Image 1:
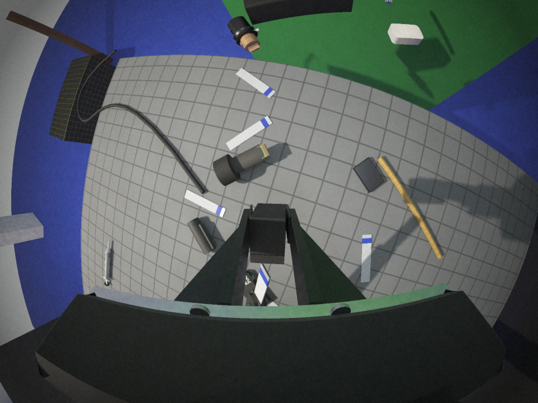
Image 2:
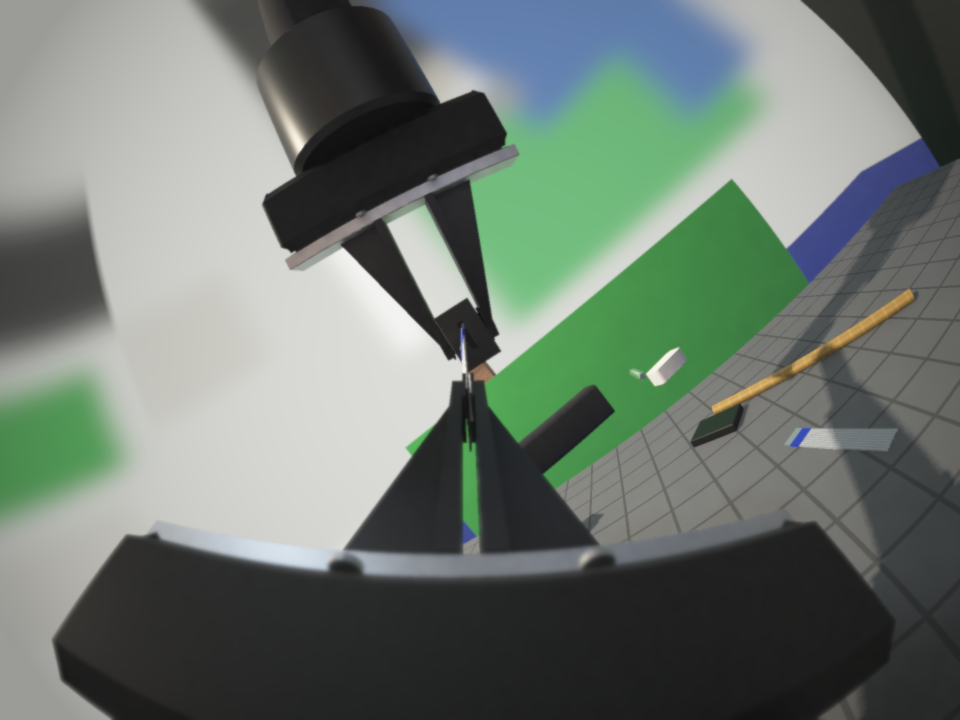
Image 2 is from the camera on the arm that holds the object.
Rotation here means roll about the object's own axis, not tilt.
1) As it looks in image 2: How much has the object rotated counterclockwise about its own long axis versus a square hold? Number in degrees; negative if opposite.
-2.5
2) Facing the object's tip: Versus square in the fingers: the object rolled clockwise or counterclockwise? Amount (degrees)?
Counterclockwise, 2.5°
